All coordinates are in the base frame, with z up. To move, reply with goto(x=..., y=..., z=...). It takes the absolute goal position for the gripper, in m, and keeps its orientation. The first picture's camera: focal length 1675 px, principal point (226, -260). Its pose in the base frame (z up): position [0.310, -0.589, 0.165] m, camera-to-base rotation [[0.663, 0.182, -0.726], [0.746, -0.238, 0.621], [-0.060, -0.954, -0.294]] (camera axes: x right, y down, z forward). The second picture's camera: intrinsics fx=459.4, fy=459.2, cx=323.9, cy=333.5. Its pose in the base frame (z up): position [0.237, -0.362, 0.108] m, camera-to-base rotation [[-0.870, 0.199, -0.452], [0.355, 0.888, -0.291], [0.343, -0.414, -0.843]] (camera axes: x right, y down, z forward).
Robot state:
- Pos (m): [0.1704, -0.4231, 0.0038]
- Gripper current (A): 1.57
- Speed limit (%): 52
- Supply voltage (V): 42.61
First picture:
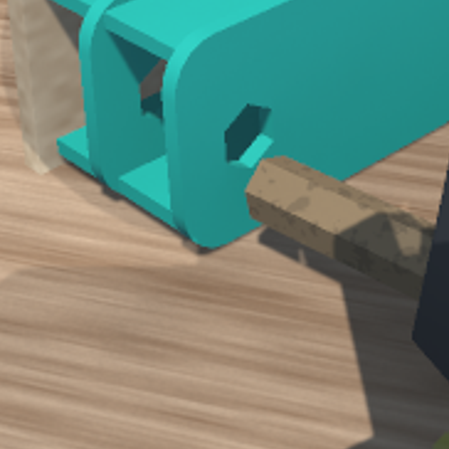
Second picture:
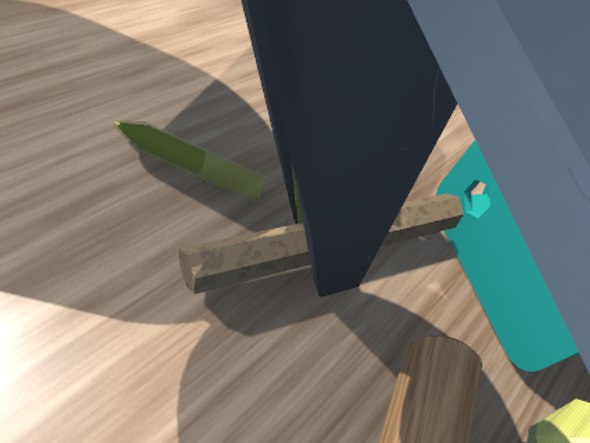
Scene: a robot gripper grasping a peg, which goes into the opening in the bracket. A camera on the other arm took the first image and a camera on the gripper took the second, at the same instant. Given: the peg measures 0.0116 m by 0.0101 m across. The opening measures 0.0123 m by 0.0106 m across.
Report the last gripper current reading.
1.57 A

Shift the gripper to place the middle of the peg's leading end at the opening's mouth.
goto(x=0.1651, y=-0.4218, z=0.0106)
